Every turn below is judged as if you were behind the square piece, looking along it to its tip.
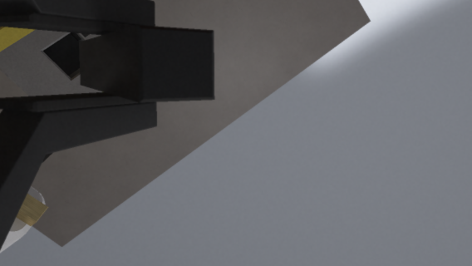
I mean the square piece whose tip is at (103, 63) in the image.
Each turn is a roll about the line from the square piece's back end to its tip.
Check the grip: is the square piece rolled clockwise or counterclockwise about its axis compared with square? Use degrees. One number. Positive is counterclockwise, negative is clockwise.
0

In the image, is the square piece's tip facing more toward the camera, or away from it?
Away
